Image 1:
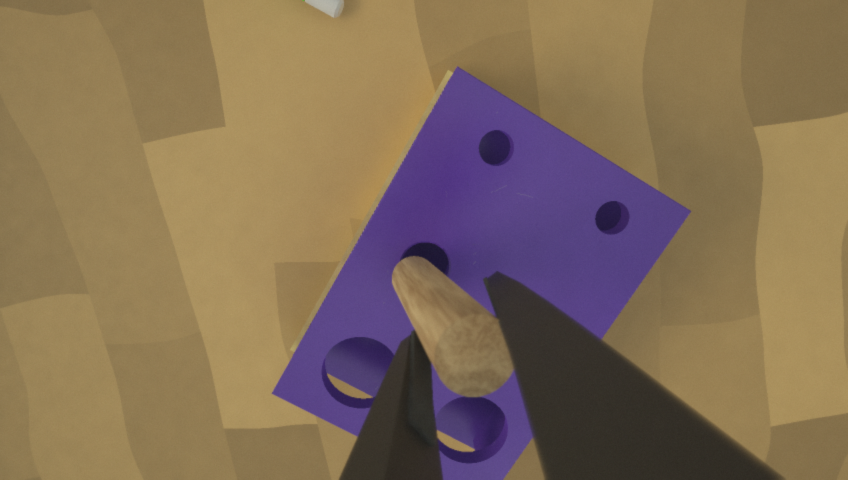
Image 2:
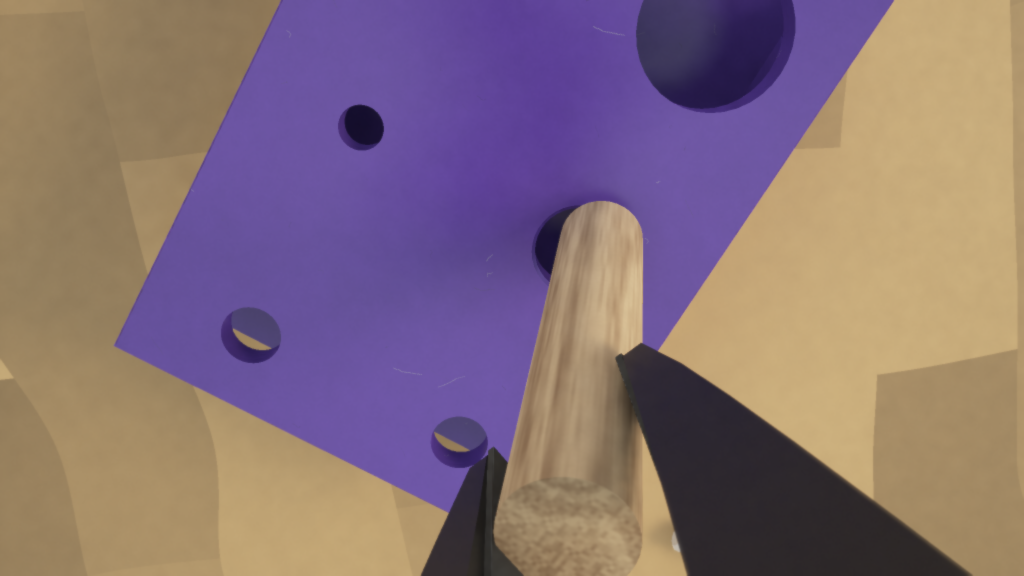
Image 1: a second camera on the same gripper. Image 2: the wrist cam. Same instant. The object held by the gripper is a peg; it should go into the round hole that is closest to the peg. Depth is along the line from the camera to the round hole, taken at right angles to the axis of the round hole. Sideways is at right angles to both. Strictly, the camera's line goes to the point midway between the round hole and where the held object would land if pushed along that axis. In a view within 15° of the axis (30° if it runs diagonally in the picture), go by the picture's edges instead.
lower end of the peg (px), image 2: (601, 239)
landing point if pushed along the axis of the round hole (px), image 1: (414, 275)
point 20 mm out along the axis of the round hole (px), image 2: (588, 282)
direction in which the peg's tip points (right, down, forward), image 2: [0.13, -0.41, 0.90]
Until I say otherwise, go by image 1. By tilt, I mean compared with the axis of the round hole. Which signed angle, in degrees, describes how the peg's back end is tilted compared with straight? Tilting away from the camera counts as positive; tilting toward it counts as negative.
-7°
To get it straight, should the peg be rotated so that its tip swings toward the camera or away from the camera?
Toward the camera
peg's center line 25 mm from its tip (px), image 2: (595, 296)
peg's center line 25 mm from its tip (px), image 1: (425, 292)
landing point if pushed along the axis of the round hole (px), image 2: (599, 234)
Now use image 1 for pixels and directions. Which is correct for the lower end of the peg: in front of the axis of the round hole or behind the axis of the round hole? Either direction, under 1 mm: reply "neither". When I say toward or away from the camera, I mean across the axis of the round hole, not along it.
behind
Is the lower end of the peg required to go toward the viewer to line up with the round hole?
yes
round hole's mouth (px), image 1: (425, 266)
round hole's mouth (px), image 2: (578, 251)
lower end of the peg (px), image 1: (414, 278)
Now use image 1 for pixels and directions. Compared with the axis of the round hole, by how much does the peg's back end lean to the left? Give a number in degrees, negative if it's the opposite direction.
-8
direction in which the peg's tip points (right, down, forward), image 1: [-0.16, -0.09, 0.98]
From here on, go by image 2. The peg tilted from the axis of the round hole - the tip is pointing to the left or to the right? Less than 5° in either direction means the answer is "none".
right
